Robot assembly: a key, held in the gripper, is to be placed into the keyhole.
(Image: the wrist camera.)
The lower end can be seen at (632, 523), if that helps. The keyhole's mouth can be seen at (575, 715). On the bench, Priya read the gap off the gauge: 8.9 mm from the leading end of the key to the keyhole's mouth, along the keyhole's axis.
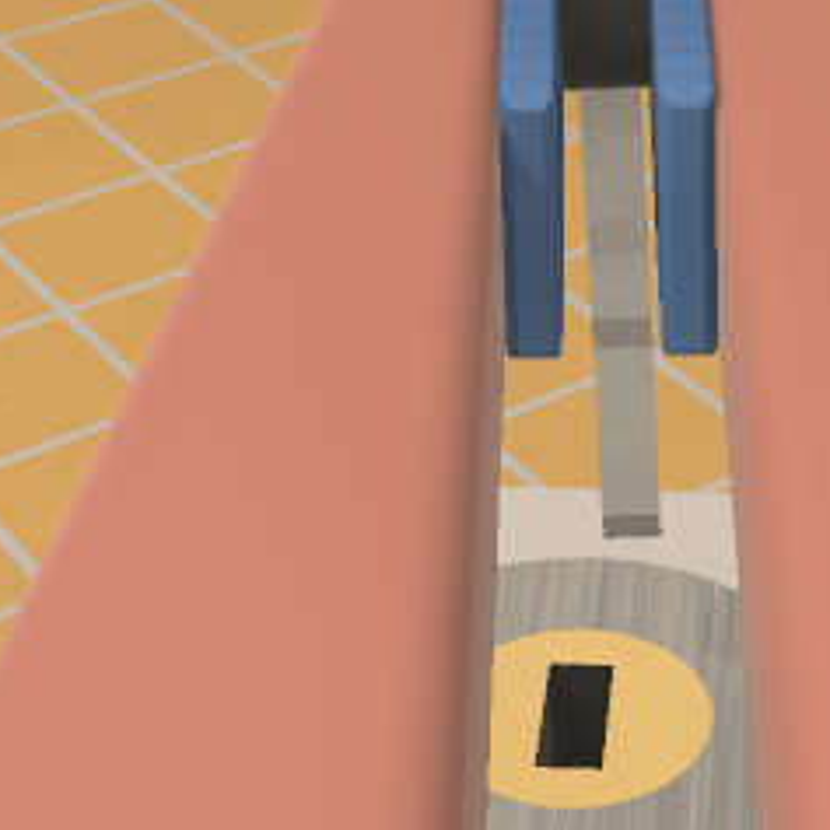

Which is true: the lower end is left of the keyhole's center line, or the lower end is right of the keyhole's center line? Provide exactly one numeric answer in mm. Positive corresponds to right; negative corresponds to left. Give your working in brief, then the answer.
Lower end at (632, 523), keyhole at (575, 715)
Gap along the axis ≈ 8.9 mm
Pushed straight in, it lands at (634, 677)
Its miss has a component of 59.7 px right
Scale that way ≈ 20.27 px/mm
Offset = 59.7 / 20.27 = 2.9 mm
Answer: 2.9
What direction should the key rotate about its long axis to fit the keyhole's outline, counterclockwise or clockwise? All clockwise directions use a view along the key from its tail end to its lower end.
clockwise
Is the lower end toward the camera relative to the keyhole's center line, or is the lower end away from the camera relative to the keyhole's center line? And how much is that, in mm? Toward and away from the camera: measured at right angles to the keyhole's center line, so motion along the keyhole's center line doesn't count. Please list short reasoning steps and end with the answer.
Lower end at (632, 523), keyhole at (575, 715)
Gap along the axis ≈ 8.9 mm
Pushed straight in, it lands at (634, 677)
Its miss has a component of 37.0 px away from the camera
Scale that way ≈ 13.05 px/mm
Offset = 37.0 / 13.05 = 2.8 mm
Answer: away, 2.8 mm
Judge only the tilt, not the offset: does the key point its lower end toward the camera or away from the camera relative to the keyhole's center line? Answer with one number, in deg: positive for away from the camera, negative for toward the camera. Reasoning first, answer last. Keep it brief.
Lower end at (632, 523)
20 mm back along its center line: (614, 161)
If it were straight, that would be at (627, 154)
The difference has a component of 6.0 px toward the camera
At about 10.03 px/mm, that's 6.0 / 10.03 = 0.6 mm
Its tail end leans asin(0.6 / 20) = 2° that way, so its lower end points away from the camera
Answer: 2
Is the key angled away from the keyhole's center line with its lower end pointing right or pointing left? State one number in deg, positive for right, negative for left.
2
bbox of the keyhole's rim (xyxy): [534, 663, 614, 770]
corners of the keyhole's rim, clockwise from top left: (549, 663), (614, 665), (602, 770), (534, 768)
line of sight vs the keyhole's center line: 52°
